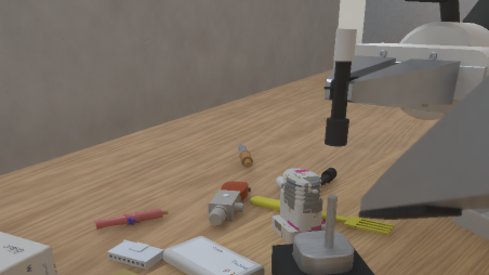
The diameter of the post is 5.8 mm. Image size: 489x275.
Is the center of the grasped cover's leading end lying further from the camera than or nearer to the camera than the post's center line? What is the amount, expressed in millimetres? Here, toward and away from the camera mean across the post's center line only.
further, 4.0 mm
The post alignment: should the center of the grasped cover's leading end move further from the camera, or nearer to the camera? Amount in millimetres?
nearer, 4.0 mm
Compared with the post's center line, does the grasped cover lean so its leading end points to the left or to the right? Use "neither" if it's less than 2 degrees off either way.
neither
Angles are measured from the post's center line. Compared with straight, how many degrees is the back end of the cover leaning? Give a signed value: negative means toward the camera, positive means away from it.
+2.7°
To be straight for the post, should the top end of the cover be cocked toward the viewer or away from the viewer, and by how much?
Toward the viewer, 2.7°
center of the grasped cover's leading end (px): [335, 144]
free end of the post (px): [332, 196]
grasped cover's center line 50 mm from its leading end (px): [345, 47]
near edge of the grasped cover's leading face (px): [335, 146]
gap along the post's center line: 30.1 mm
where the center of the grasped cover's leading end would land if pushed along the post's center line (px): [331, 194]
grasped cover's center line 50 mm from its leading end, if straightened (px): [343, 47]
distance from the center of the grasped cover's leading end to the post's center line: 4.1 mm
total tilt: 2.8 degrees
